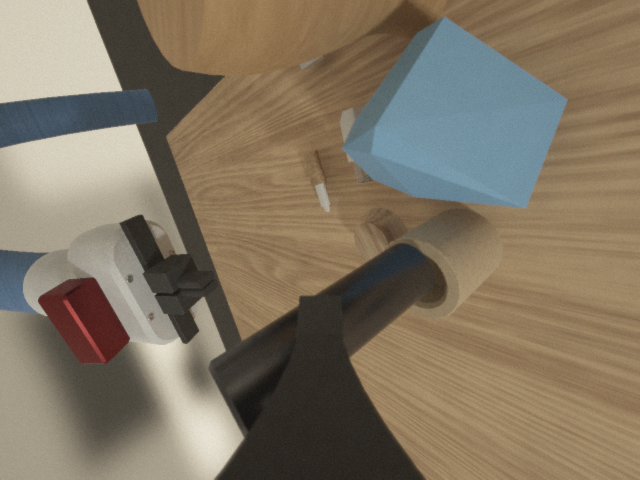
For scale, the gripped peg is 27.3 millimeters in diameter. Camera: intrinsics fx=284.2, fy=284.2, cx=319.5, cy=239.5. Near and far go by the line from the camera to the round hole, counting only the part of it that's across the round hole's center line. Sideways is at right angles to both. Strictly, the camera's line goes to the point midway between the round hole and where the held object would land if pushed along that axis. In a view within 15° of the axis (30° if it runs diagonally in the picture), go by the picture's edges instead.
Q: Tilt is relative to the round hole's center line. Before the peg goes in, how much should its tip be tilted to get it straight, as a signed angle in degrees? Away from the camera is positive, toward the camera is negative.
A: +5°

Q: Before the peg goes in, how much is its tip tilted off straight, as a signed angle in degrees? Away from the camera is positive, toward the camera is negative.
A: -5°

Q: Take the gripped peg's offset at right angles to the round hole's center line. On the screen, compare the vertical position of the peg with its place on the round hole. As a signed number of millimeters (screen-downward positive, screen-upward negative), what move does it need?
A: +6 mm

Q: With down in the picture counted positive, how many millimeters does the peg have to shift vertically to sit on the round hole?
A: 6 mm

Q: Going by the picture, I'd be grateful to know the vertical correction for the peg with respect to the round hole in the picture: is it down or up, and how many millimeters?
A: Down, 6 mm

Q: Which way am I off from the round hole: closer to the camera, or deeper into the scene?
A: Closer to the camera.

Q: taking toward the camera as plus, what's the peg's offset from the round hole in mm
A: +5 mm
